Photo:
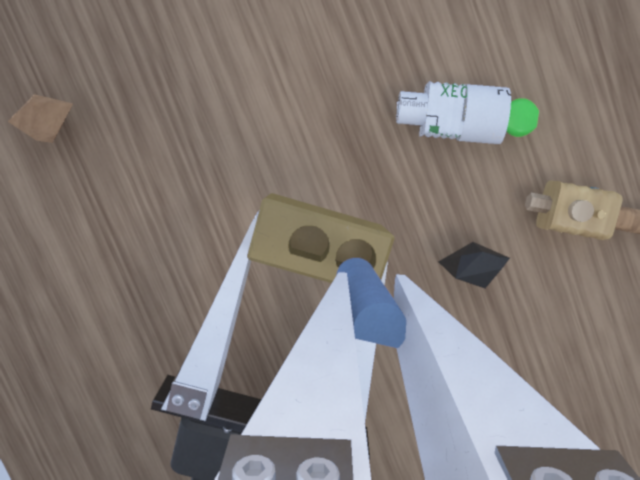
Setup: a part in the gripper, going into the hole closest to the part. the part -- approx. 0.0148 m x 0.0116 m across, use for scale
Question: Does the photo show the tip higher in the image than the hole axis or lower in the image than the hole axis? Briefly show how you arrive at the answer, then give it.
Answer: Tip at (355, 276), hole at (356, 259)
Gap along the axis ≈ 15.9 mm
Pushed straight in, it lands at (352, 267)
Its miss has a component of 8.4 px toward the bottom of the picture
Scale that way ≈ 2.37 px/mm
Offset = 8.4 / 2.37 = 3.5 mm
=> lower
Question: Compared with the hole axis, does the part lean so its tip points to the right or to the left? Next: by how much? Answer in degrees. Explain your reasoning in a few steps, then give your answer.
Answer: Tip at (355, 276)
50 mm back along its center line: (376, 321)
If it were straight, that would be at (371, 318)
The difference has a component of 5.4 px to the right
At about 3.55 px/mm, that's 5.4 / 3.55 = 1.5 mm
Its tail end leans asin(1.5 / 50) = 2° that way, so its tip points to the left
=> left, 2°
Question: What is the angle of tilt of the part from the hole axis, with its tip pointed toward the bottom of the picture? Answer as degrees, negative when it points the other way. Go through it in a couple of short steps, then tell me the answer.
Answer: Tip at (355, 276)
50 mm back along its center line: (376, 321)
If it were straight, that would be at (371, 318)
The difference has a component of 3.1 px toward the bottom of the picture
At about 3.42 px/mm, that's 3.1 / 3.42 = 0.9 mm
Its tail end leans asin(0.9 / 50) = 1° that way, so its tip points toward the top of the picture
=> -1
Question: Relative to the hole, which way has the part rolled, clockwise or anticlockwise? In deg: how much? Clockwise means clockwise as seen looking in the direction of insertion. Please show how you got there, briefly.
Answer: Across its tip, its midline runs from (337, 272) to (373, 281)
Matched to the hole, that would run from (337, 271) to (373, 281)
So it's rolled about 2° anticlockwise
=> anticlockwise, 2°
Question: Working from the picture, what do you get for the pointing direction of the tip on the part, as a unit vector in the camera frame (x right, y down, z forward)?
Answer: [-0.05, -0.18, 0.98]
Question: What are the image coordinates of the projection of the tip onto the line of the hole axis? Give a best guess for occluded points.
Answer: (359, 267)
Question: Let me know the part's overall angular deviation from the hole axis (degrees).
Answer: 2°
